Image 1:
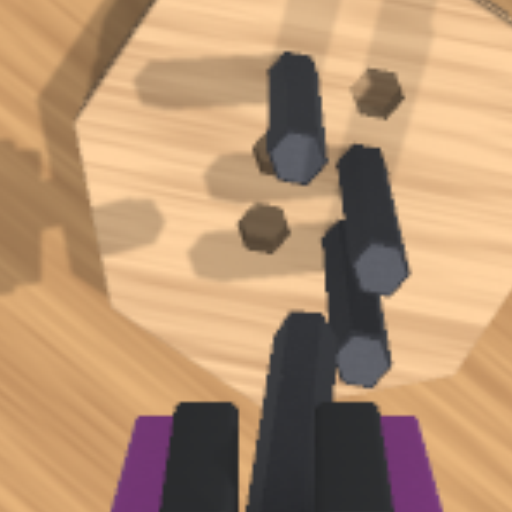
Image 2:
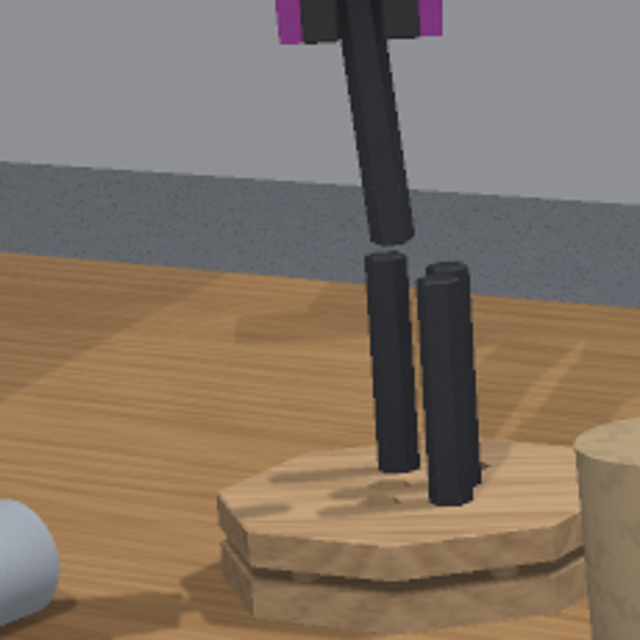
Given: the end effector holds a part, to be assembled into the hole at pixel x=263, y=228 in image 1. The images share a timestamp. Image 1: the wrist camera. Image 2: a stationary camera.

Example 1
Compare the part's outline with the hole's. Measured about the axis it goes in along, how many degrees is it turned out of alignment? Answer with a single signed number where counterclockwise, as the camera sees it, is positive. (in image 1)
+11.2 degrees
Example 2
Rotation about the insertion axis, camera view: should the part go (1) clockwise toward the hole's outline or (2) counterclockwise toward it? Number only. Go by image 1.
1
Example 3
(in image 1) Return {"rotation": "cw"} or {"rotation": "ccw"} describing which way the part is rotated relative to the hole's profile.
{"rotation": "ccw"}
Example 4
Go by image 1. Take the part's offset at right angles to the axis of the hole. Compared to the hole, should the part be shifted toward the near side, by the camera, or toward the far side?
Toward the far side, 3 mm.
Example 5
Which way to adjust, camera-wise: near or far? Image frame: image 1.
Far.
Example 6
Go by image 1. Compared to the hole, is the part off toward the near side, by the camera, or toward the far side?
Toward the near side, 3 mm.
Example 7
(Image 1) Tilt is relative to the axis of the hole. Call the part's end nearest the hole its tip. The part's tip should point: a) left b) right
a
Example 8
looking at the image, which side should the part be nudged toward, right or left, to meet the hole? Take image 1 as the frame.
left
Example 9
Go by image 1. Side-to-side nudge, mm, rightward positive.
-5 mm
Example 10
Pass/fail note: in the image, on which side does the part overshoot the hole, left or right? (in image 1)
Right
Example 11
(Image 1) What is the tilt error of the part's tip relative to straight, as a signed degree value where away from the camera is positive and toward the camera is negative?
-6.2°
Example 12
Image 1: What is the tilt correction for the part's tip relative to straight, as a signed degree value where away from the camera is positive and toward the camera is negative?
+6.2°
